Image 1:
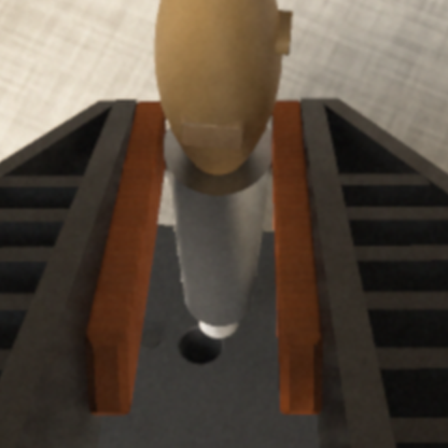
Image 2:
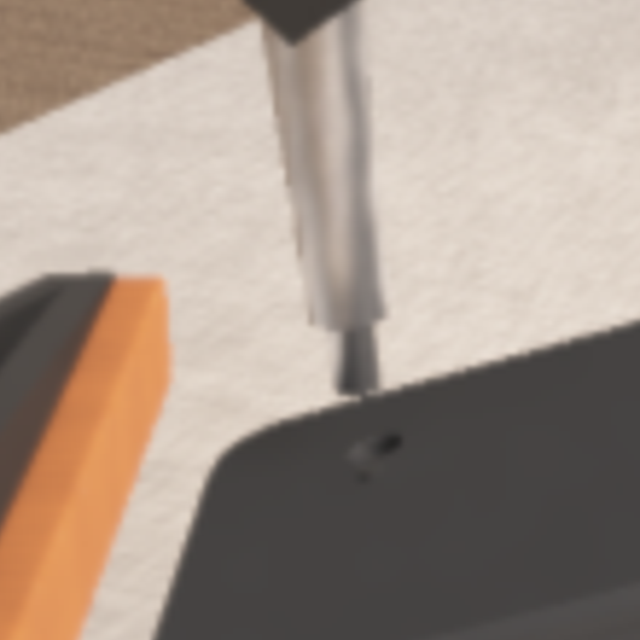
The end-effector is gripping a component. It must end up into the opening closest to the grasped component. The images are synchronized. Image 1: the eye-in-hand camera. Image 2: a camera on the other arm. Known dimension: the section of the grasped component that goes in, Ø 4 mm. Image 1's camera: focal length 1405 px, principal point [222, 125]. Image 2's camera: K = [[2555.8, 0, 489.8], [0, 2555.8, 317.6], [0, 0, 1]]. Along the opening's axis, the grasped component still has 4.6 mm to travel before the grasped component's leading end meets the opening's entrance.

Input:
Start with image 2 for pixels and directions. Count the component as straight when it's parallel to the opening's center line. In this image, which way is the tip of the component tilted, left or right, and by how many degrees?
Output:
Left, 12 degrees
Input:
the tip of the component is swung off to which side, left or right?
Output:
left
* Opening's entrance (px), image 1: [200, 344]
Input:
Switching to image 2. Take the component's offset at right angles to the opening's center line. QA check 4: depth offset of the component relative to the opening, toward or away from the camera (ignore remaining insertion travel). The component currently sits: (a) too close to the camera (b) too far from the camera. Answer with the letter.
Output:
b
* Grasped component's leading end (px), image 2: [357, 388]
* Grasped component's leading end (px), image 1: [219, 319]
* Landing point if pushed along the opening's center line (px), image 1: [219, 345]
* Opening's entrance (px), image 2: [375, 447]
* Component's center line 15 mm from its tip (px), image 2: [335, 207]
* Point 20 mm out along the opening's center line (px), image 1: [195, 221]
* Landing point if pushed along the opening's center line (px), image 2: [375, 439]
